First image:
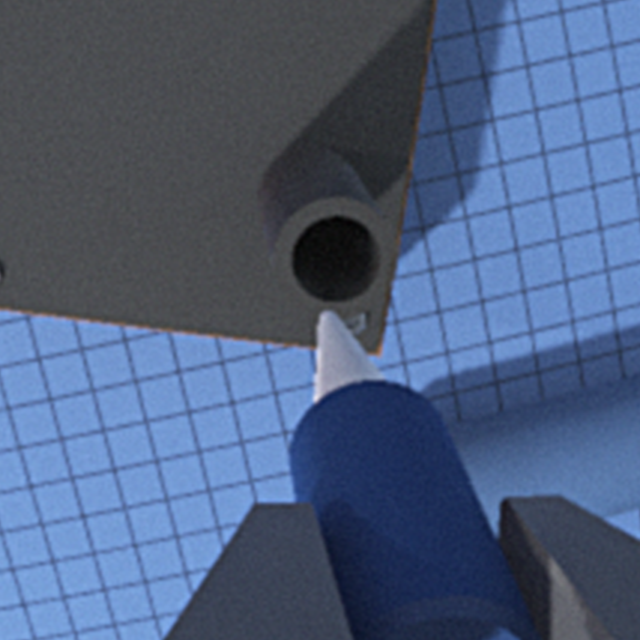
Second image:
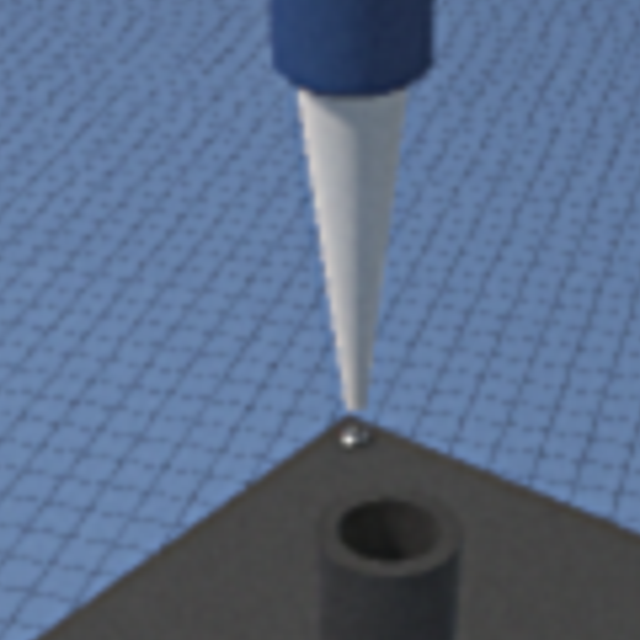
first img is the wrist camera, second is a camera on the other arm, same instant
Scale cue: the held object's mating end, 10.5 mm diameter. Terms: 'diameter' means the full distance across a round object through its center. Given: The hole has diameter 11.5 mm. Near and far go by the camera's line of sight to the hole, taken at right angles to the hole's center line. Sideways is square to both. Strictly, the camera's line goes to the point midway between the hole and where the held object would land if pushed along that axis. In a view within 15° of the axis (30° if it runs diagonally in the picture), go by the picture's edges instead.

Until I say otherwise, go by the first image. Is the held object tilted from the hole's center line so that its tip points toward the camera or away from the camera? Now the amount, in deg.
toward, 2°

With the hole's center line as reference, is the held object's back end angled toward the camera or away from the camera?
away

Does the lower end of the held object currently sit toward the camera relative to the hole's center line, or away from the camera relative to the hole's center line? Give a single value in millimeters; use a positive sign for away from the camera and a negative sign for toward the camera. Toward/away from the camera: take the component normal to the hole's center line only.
1.8

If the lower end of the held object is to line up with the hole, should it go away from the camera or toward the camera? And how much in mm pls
toward, 1.8 mm

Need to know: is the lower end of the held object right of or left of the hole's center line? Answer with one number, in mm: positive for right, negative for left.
-3.5

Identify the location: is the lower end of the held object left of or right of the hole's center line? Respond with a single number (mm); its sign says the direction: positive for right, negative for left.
-3.5
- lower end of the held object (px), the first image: (328, 319)
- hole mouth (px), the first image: (336, 259)
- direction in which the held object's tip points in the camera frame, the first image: [0.00, -0.21, 0.98]
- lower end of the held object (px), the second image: (356, 405)
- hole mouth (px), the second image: (388, 530)
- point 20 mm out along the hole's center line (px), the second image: (392, 372)
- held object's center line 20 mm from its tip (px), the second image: (354, 234)
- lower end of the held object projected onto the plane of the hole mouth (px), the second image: (355, 537)
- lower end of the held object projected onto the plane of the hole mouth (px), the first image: (315, 281)
